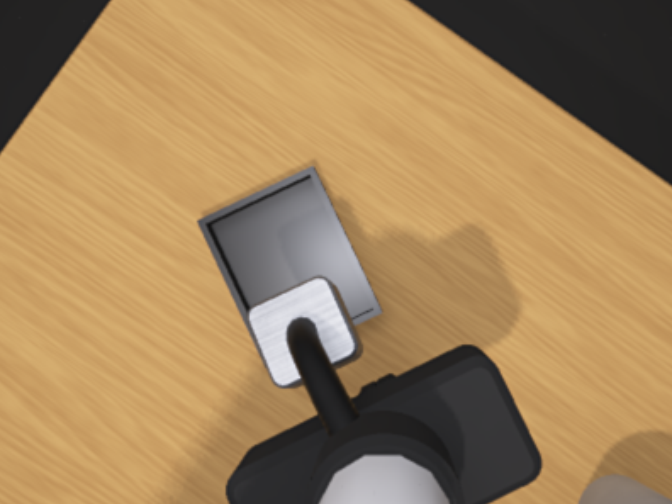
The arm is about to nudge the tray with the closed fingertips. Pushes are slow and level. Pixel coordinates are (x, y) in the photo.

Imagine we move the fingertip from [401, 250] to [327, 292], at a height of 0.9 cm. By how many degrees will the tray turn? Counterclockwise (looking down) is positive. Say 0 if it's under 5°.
-22
